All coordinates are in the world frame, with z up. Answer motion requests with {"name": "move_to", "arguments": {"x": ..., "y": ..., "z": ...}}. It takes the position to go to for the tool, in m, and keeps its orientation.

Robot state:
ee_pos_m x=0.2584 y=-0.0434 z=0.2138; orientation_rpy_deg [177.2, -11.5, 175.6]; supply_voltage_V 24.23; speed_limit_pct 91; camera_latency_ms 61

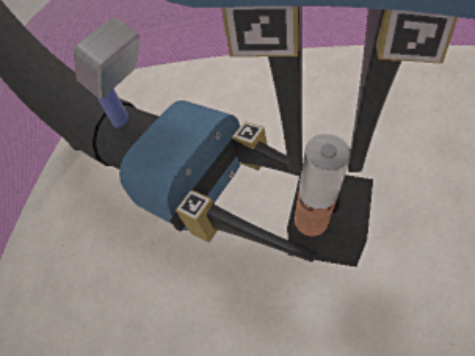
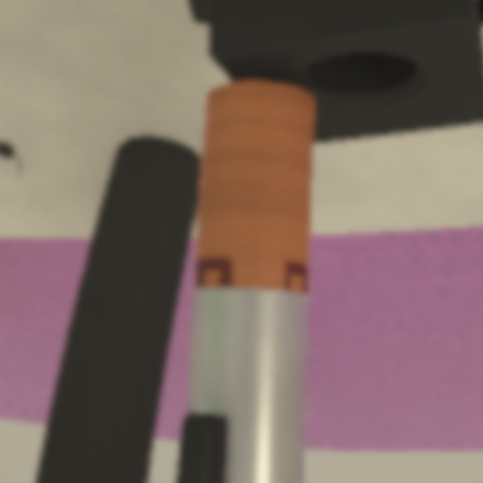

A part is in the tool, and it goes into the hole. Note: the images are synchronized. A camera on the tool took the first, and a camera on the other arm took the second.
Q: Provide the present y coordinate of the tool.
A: -0.0434 m

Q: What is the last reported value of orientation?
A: [177.2, -11.5, 175.6]

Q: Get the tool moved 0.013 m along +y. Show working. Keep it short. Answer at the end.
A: Now at x=0.2584 y=-0.0434 z=0.2138
Move by x=0.0000 y=0.0130 z=0.0000
x: 0.2584 + 0.0000 = 0.2584
y: -0.0434 + 0.0130 = -0.0304
z: 0.2138 + 0.0000 = 0.2138
=> {"name": "move_to", "arguments": {"x": 0.2584, "y": -0.0304, "z": 0.2138}}
